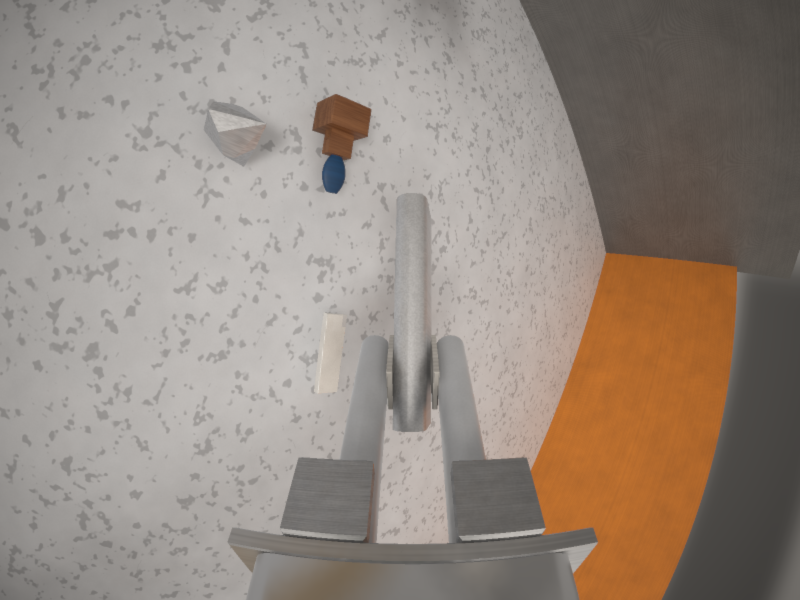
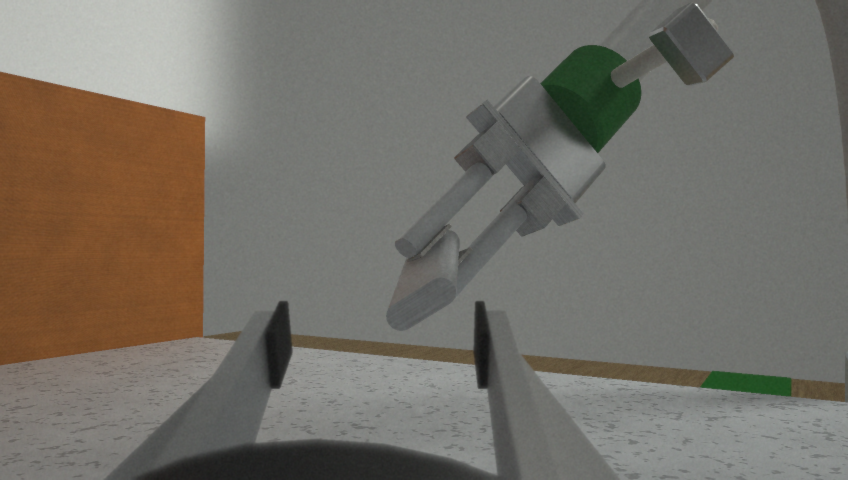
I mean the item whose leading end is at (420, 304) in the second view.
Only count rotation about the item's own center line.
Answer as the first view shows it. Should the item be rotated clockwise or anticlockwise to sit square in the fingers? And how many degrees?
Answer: clockwise, 7 degrees

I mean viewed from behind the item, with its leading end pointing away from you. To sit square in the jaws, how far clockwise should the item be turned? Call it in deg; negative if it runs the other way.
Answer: 7

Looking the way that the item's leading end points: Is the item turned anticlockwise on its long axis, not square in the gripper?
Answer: yes

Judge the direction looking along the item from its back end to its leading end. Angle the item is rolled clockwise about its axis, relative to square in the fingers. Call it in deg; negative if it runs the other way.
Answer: -7
